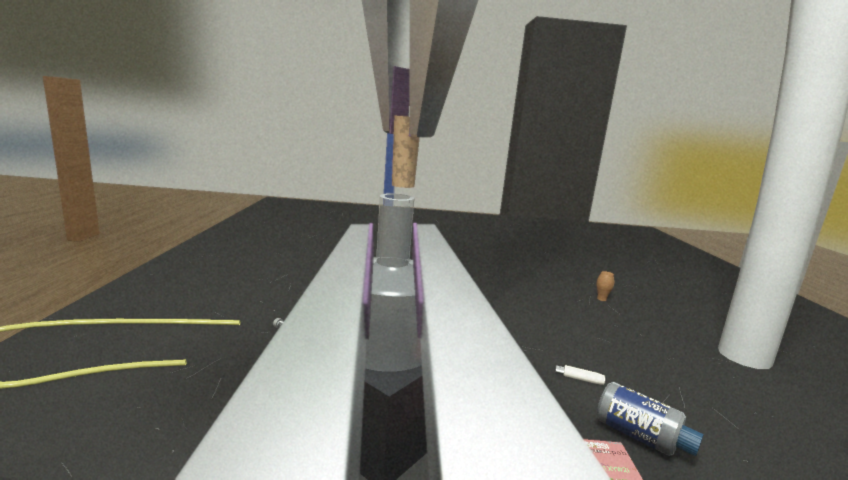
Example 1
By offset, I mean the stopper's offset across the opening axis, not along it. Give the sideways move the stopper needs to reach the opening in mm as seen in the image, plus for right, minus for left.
-3 mm
